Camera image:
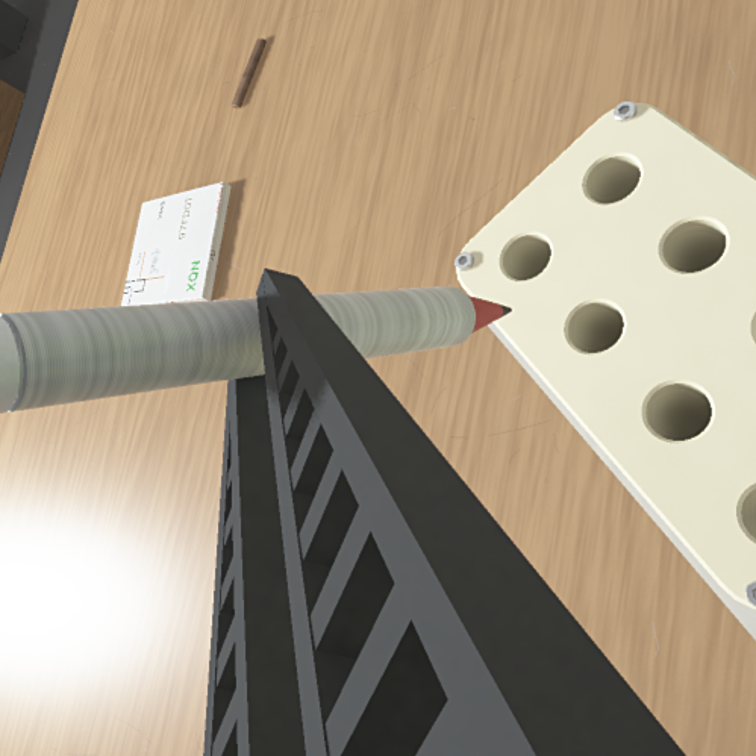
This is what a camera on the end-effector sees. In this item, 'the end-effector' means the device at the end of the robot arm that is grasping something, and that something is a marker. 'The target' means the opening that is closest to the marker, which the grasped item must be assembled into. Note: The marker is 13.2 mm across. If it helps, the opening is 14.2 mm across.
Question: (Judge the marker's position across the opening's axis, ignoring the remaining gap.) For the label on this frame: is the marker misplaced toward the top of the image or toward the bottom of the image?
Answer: Bottom
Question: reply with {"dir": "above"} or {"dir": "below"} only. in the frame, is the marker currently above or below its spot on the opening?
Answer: {"dir": "below"}
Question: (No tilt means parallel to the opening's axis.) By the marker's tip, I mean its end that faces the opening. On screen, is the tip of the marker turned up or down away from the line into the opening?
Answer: up
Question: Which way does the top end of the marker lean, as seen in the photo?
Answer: Left
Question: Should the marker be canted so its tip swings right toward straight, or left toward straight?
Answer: Left
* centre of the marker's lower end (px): (509, 310)
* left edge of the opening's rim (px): (567, 333)
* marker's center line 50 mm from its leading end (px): (376, 323)
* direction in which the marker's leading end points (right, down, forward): [0.76, -0.08, 0.64]
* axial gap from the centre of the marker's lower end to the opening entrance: 36.2 mm
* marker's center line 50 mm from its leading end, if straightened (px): (398, 230)
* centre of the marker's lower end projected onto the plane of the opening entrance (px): (567, 351)
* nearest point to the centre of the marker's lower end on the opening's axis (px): (538, 280)
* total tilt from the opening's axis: 21°
